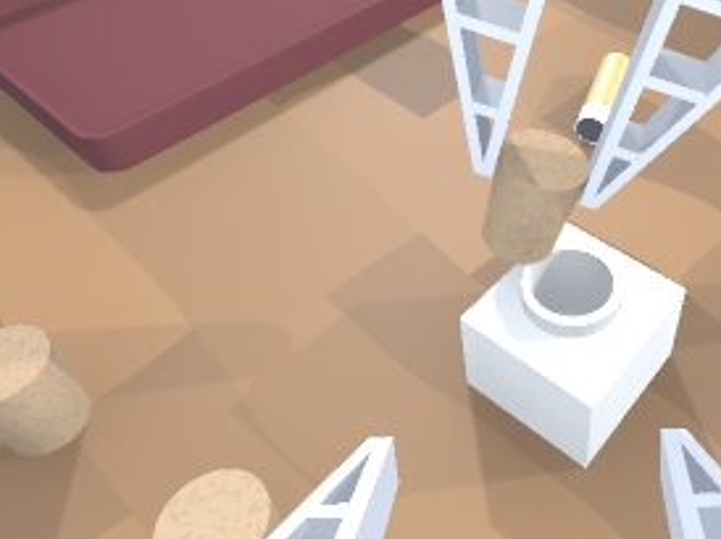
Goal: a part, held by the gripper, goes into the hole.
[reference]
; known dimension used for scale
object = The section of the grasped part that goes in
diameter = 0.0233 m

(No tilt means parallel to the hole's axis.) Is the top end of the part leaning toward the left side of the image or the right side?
Right side
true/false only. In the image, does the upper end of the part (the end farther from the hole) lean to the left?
false
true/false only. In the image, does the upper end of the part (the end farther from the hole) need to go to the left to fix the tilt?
true
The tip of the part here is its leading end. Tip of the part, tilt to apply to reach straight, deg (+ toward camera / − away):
-3°
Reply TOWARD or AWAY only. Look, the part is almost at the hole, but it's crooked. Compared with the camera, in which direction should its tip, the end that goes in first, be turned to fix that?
AWAY
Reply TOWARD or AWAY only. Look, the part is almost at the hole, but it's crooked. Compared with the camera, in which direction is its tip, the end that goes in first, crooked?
TOWARD
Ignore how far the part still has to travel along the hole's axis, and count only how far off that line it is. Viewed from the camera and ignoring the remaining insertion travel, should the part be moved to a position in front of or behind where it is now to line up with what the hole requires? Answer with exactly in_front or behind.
in_front
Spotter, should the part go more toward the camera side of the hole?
Yes
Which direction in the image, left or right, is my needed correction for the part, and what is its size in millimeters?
Right, 15.6 mm
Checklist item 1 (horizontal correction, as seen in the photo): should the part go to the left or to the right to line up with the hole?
Right
